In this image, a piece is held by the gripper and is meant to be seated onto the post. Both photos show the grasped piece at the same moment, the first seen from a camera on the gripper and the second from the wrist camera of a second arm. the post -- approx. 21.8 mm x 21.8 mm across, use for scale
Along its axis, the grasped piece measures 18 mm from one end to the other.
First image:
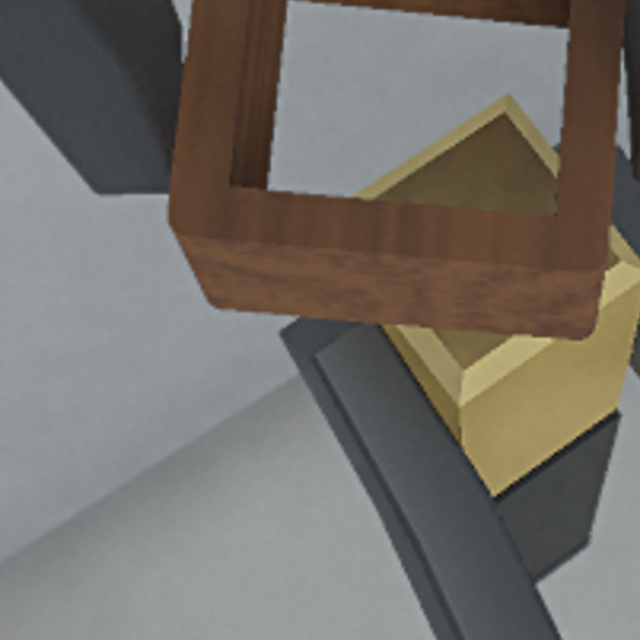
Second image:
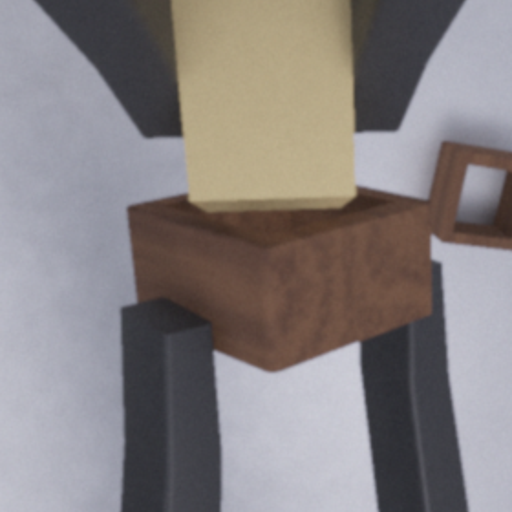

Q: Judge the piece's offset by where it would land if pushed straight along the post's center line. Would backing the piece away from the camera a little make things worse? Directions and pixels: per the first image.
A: Yes
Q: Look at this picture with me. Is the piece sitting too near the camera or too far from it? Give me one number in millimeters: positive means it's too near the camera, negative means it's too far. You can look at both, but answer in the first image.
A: -7.8 mm
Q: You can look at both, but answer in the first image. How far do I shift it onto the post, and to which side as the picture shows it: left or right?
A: 5.3 mm to the right
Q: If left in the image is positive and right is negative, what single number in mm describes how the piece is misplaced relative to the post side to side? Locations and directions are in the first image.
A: +5.3 mm
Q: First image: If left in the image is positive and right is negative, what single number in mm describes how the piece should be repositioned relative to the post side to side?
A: -5.3 mm
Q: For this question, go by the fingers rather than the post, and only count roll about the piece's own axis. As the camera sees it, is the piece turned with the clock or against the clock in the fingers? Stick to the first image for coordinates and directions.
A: with
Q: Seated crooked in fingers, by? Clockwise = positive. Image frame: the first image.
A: +7°
